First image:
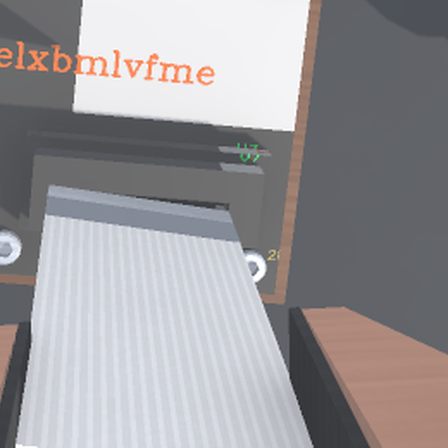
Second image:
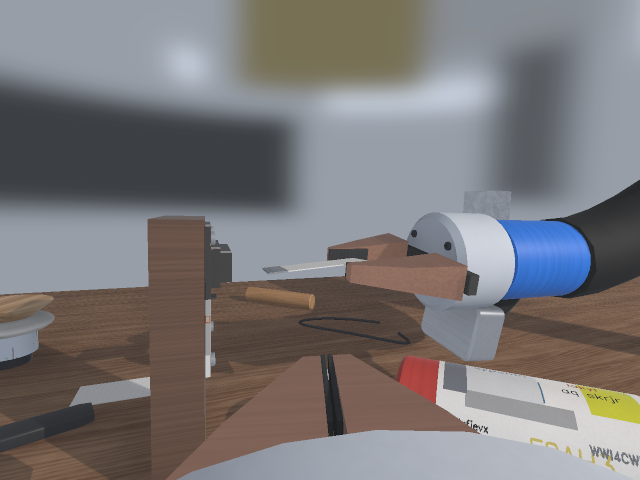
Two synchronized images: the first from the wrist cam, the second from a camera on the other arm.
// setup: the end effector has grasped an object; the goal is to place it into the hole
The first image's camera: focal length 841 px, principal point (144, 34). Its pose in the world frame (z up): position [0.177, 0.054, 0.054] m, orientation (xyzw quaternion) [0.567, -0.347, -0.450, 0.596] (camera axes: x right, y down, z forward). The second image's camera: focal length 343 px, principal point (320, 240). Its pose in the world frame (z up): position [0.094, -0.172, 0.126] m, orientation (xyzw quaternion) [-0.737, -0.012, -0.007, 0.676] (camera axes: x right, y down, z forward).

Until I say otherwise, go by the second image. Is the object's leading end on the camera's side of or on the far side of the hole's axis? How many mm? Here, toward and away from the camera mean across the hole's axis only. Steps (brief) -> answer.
The second image: leading end at (265, 271), hole at (229, 261)
The first image: leading end at (139, 200), hole at (146, 202)
Let g be the gap along the axis, d the offset away from the second image's camera, and s the offset downward in the second image
s ≈ 5.6 mm
In the second image it looks 18.3 mm out along the axis: 1.0 g - 0.06 d = 18.3
In the first image it looks -1.0 mm across the axis (right is positive): -0.92 d + 0.38 s = -1.0
Solving: g = 18.5 mm, d = 3.4 mm
Answer: Far side, 3.4 mm
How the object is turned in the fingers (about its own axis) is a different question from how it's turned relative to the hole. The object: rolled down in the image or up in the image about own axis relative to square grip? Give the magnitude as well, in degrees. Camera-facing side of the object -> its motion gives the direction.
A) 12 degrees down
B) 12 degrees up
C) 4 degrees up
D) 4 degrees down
B
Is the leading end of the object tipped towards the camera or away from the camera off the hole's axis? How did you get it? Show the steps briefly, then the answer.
Leading end at (265, 271)
50 mm back along its center line: (352, 260)
If it were straight, that would be at (352, 268)
The difference has a component of 1.5 px towards the camera
At about 0.7 px/mm, that's 1.5 / 0.7 = 2.1 mm
Its rear end leans asin(2.1 / 50) = 2° that way, so its leading end points away from the camera
Answer: Away
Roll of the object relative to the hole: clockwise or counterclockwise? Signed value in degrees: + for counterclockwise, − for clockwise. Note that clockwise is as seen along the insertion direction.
-5
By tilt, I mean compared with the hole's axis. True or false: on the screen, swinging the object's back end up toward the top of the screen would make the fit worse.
True
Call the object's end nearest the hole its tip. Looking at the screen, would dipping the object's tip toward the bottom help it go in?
No
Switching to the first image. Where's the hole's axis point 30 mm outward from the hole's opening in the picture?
(155, 272)
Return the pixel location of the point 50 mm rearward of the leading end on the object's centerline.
(168, 425)
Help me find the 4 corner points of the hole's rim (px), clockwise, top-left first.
(65, 190), (227, 204), (226, 213), (64, 200)
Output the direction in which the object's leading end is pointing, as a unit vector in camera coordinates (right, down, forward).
[-0.06, -0.21, 0.97]
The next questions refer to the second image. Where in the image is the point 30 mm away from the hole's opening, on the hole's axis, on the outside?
(287, 259)
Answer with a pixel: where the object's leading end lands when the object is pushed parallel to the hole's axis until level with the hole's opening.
(229, 272)
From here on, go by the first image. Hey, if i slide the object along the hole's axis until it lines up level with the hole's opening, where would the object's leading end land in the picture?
(135, 166)
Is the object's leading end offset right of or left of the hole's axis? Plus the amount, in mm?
Left, 1.1 mm
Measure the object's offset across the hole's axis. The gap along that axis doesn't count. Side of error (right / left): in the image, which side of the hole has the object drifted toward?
Left
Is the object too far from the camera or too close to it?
Too close to the camera, by 6.5 mm.
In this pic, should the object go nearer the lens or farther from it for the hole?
Farther
